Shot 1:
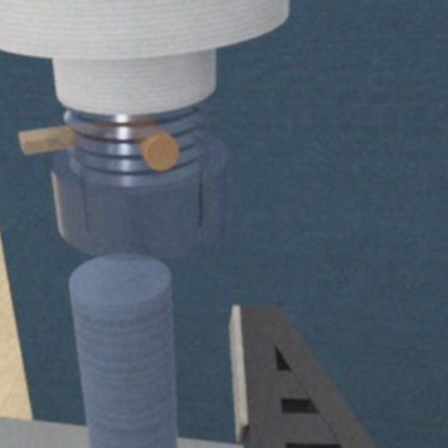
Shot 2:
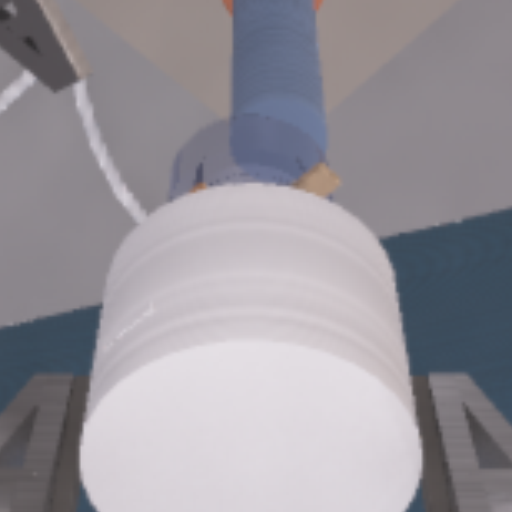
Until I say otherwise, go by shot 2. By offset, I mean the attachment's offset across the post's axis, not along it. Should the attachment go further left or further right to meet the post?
right
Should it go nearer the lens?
Yes
